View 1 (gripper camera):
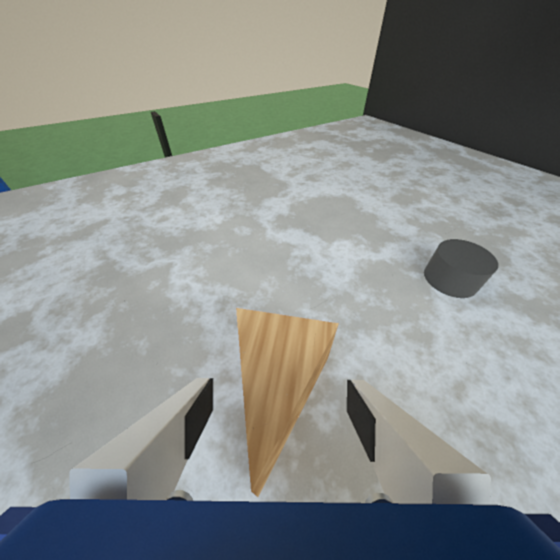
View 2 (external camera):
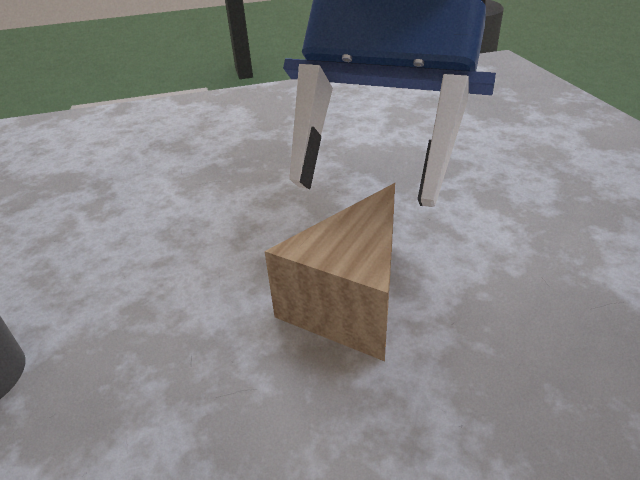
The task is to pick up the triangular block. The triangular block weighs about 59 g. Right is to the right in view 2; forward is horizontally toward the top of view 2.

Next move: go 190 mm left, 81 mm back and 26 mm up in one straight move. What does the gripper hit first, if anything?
Nothing
